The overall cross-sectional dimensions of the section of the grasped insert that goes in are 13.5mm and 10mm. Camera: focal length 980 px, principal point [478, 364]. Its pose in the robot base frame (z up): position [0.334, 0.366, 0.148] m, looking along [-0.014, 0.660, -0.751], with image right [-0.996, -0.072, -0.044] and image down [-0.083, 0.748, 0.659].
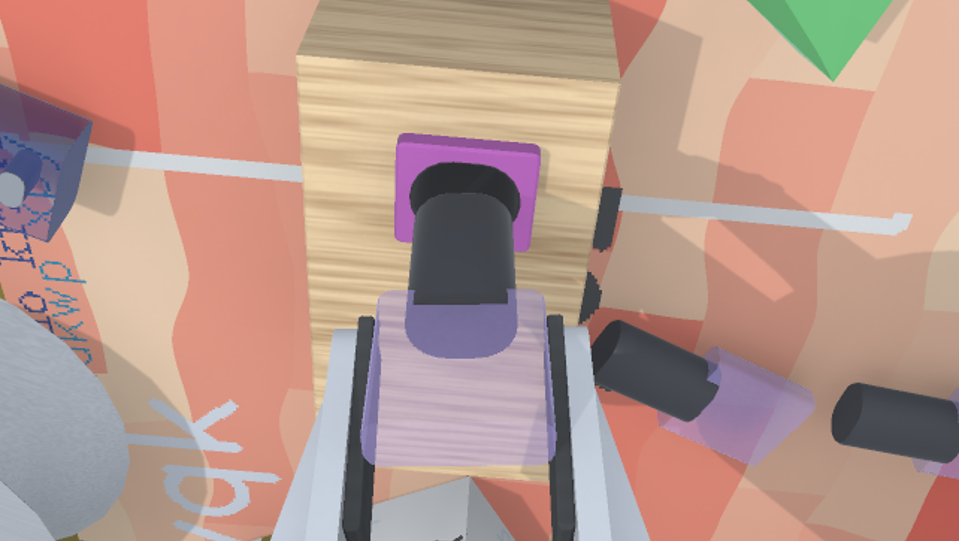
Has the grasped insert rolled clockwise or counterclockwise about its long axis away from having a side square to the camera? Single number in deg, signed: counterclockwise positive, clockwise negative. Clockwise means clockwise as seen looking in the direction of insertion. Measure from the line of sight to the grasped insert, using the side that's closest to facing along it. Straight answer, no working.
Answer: 2
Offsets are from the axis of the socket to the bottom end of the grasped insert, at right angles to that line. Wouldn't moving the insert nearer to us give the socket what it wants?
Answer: Yes
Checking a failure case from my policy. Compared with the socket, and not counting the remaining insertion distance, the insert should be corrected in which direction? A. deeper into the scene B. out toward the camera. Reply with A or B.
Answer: B
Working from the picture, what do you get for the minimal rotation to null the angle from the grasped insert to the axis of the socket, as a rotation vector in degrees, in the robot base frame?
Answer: [-1, 2, 0]
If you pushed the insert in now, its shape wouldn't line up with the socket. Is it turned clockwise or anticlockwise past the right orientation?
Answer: It's turned anticlockwise past it.
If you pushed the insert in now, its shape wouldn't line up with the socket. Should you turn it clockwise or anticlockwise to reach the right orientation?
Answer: Turn it clockwise.
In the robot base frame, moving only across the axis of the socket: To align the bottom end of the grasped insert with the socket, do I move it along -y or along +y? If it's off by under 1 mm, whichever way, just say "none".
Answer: -y
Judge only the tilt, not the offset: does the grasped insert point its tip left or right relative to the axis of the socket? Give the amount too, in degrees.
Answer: 2° left
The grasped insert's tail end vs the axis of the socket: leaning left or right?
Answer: Right
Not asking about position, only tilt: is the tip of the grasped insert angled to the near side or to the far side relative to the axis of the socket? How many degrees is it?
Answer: 1° to the far side
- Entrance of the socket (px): [464, 201]
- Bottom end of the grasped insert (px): [463, 223]
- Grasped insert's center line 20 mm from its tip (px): [461, 313]
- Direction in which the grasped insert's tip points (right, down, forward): [0.00, -0.65, 0.76]
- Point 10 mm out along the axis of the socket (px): [460, 242]
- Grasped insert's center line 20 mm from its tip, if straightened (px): [454, 314]
